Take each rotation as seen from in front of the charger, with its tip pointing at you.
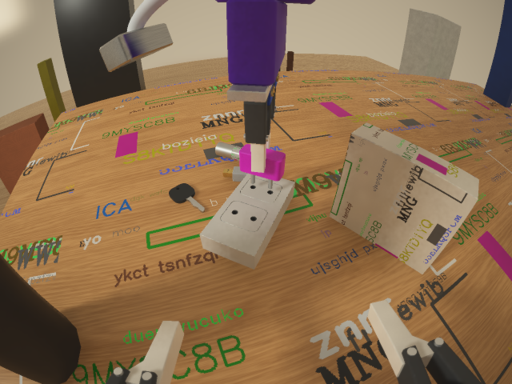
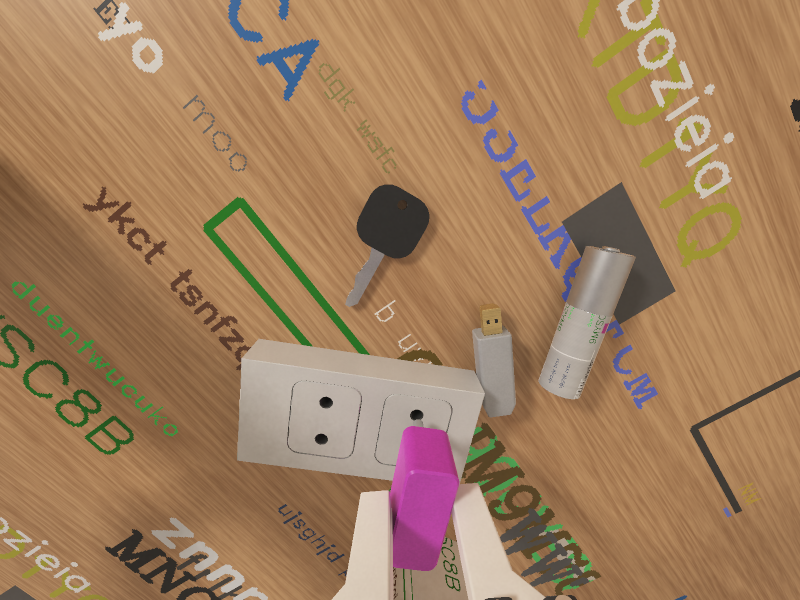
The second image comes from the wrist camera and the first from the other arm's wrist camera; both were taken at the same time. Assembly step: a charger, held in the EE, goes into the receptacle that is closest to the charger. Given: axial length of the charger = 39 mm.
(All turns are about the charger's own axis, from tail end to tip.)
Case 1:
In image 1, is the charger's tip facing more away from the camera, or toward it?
away

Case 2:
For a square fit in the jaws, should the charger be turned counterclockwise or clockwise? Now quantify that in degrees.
15.1 degrees clockwise
